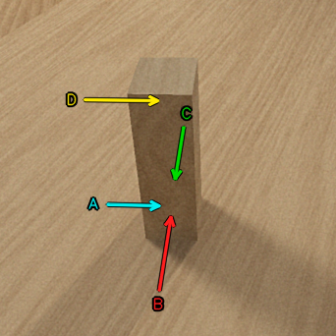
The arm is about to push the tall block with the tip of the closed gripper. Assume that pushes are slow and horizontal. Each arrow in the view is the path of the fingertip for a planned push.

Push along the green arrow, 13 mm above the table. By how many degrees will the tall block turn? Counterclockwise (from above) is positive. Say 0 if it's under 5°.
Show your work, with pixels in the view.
The push goes from (183, 127) to (175, 178).
In the view, it goes mostly down.
The center of mass is at (170, 153). Projected to the push's height, it's at (173, 194).
The push's line passes through the center of mass.
Pushing down, through the center of mass, slides it with almost no turn.
Answer: 0
